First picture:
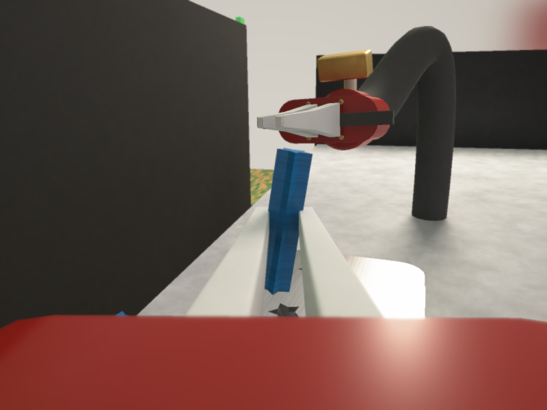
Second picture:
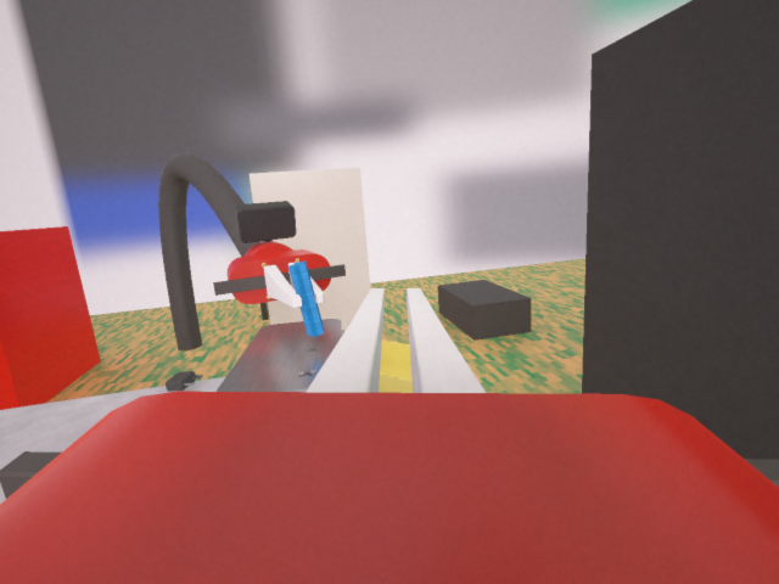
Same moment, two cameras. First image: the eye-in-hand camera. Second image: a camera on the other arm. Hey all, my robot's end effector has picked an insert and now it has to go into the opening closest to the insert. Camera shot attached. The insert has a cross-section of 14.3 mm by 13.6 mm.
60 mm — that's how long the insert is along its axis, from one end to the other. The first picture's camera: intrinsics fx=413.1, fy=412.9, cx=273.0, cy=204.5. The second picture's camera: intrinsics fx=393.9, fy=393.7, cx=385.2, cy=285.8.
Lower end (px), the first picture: (273, 287)
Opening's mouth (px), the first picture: (285, 311)
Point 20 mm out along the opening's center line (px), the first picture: (285, 270)
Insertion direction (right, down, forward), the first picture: [0.01, 0.96, 0.28]
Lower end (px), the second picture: (316, 333)
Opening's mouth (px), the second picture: (312, 349)
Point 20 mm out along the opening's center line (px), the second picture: (309, 325)
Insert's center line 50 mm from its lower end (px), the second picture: (301, 276)
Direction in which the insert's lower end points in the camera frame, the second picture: [0.19, 0.93, 0.31]
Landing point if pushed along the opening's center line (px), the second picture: (318, 347)
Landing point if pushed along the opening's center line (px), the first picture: (273, 312)

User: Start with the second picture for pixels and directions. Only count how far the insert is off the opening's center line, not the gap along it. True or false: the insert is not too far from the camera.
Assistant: False

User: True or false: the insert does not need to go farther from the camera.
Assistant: True

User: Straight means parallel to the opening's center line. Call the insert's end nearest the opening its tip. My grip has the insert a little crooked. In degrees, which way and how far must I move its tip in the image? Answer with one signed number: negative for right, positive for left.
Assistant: 8°

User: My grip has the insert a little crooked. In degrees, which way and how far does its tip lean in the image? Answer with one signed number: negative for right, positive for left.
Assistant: -8°

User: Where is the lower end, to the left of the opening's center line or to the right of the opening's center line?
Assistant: Right

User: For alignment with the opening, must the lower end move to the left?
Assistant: Yes

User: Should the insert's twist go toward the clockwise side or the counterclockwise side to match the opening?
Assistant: clockwise

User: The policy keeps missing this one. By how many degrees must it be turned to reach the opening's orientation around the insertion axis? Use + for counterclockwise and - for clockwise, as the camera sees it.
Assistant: -19°

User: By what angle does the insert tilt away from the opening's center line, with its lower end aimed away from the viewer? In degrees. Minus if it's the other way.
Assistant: 5

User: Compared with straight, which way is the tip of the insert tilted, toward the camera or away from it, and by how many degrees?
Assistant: Away from the camera, 5°

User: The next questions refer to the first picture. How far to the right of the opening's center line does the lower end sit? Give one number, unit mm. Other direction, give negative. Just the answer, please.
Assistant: -5

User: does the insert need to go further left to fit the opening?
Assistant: no
